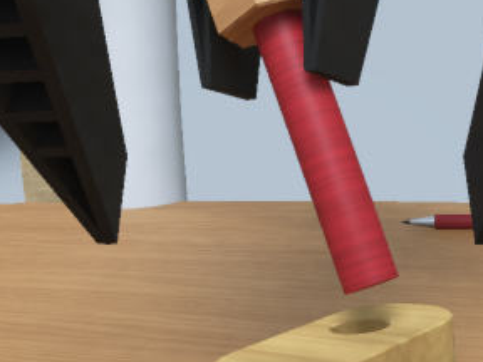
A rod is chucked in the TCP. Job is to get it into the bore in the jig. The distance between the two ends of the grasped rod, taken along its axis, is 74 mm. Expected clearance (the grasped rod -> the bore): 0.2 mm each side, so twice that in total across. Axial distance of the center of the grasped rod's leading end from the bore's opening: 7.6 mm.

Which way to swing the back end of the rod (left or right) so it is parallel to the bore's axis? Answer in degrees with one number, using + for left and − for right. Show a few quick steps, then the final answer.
Tip at (371, 285)
50 mm back along its center line: (284, 39)
If it were straight, that would be at (342, 12)
The difference has a component of 61.8 px left
At about 5.41 px/mm, that's 61.8 / 5.41 = 11.4 mm
Its back end leans asin(11.4 / 50) = 13° that way, so its tip points right
So: -13

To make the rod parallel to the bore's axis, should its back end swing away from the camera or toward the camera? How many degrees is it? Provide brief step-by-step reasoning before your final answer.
If it were straight, the rod would be seen about 78° from end-on
It's seen about 92° from end-on
Its back end leans 92 - 78 = 14° away from the camera, so its tip points toward the camera
So: toward, 14 degrees

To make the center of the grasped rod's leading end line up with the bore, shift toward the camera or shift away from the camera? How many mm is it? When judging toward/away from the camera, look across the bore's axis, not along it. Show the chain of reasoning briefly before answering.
Tip at (371, 285), bore at (359, 325)
Gap along the axis ≈ 7.6 mm
Pushed straight in, it lands at (375, 325)
Its miss has a component of 1.3 px toward the camera
Scale that way ≈ 1.32 px/mm
Offset = 1.3 / 1.32 = 1.0 mm
So: away, 1.0 mm

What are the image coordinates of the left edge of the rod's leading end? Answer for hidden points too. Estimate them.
(344, 295)

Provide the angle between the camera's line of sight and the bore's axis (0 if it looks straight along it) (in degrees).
76 degrees

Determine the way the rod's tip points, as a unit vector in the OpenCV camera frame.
[0.32, 0.95, -0.06]

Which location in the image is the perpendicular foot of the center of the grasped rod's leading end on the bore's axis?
(355, 286)
